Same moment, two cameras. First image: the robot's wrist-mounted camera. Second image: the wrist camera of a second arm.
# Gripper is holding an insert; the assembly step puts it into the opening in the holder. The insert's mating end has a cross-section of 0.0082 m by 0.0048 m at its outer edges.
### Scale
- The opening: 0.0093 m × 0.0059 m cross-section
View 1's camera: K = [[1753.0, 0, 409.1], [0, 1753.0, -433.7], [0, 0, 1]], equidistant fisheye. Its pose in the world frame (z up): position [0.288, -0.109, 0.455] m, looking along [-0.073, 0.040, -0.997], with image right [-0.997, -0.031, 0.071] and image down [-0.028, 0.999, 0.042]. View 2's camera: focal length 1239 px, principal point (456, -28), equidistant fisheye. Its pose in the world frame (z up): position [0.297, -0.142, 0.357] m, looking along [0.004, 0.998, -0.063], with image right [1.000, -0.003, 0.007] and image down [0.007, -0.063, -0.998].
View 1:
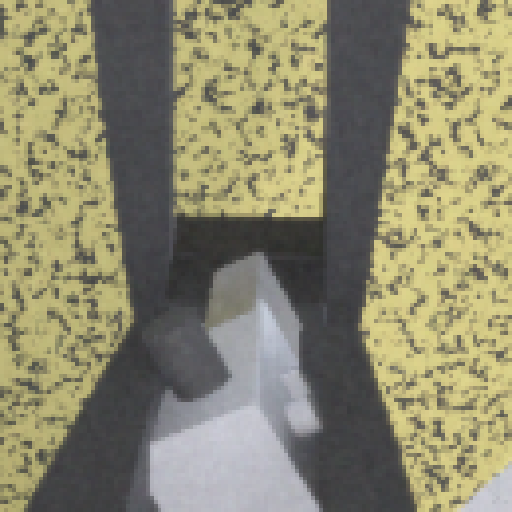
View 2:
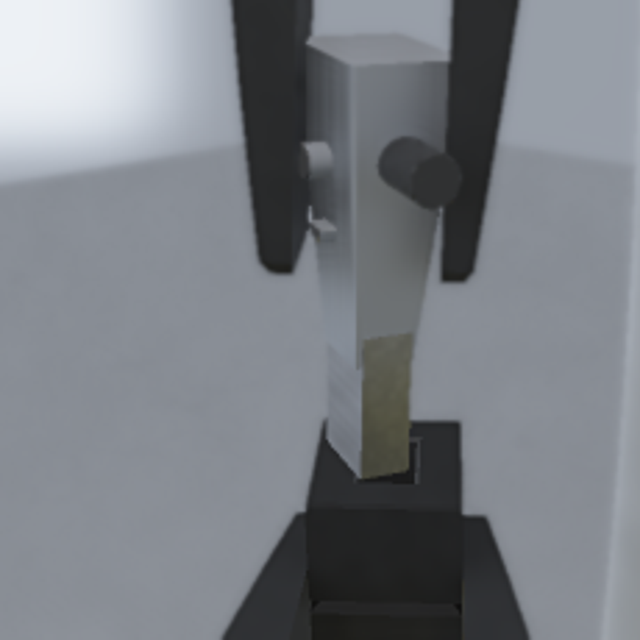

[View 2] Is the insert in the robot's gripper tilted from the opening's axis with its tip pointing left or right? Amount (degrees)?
left, 2 degrees

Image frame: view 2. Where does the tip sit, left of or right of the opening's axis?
left

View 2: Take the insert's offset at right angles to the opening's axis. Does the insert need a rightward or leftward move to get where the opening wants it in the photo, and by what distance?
Rightward, 2.1 mm

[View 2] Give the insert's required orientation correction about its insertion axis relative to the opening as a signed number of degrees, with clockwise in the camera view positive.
27°

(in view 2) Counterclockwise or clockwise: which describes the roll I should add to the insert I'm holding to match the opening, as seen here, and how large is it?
Clockwise, 27°.

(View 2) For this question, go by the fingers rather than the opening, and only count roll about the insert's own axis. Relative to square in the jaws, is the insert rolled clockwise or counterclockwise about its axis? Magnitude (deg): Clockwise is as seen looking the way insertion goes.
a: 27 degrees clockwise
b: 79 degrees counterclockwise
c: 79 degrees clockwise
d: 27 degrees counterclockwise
d

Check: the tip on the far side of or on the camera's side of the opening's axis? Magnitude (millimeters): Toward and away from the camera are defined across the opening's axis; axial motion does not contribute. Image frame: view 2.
camera's side, 14.0 mm
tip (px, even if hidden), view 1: (258, 295)
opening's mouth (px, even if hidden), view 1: (245, 390)
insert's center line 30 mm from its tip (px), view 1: (240, 444)
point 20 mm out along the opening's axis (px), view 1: (242, 484)
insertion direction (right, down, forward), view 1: [-0.07, 0.02, 1.00]
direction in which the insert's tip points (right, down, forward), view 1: [-0.04, 0.01, 1.00]
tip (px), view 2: (366, 456)
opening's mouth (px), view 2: (388, 459)
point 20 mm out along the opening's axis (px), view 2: (385, 288)
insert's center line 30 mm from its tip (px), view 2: (374, 151)
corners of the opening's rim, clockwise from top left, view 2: (363, 438), (416, 439), (414, 481), (357, 480)
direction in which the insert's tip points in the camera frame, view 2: [-0.04, 0.99, 0.11]
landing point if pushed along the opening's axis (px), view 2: (368, 529)
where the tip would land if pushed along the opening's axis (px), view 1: (258, 263)
